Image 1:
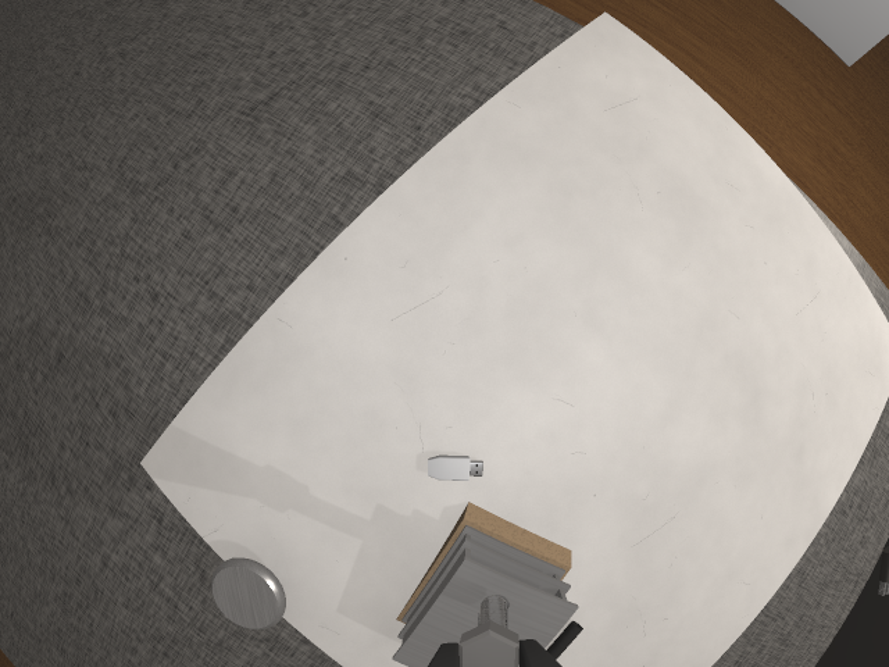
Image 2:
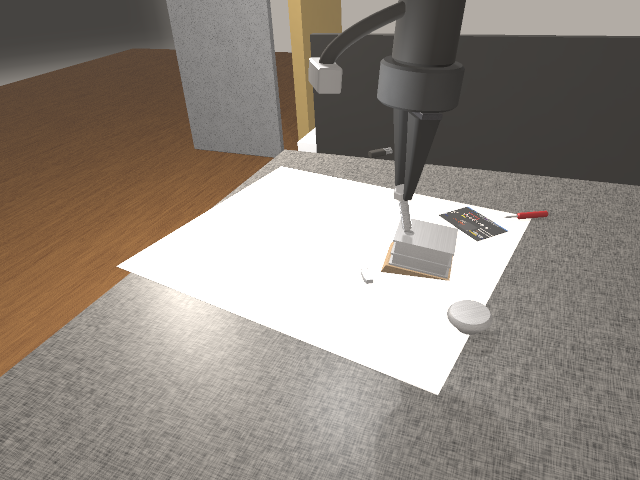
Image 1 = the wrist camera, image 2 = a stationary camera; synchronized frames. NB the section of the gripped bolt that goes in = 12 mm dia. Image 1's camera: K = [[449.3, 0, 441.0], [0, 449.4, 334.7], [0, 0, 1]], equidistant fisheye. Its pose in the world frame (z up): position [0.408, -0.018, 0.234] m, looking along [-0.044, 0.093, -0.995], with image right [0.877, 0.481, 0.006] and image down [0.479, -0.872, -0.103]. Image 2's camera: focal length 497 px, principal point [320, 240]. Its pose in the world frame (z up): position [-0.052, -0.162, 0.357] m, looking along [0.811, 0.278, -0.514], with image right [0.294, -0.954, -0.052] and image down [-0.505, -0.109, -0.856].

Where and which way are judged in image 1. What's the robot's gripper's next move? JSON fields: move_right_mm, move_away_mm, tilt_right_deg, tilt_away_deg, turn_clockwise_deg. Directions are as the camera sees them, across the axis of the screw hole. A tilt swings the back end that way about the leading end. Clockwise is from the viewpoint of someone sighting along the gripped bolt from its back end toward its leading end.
{"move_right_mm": 0.6, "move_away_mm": 5.1, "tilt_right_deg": 3, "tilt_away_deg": 18, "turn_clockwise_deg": 0}
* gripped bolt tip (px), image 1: [493, 607]
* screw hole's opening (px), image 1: [495, 605]
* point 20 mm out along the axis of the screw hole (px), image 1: [497, 631]
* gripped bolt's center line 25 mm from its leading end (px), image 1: [492, 625]
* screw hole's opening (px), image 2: [409, 232]
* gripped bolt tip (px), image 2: [407, 227]
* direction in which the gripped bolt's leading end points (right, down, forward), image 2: [0.21, 0.73, 0.65]
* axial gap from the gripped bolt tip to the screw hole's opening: 8 mm
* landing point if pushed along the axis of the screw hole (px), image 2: [405, 233]
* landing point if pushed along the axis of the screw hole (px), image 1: [493, 597]
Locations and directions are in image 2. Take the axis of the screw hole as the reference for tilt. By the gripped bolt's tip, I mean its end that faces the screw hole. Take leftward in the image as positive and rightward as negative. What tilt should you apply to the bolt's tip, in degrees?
14°
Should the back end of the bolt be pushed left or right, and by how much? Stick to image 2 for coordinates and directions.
Right, 14°
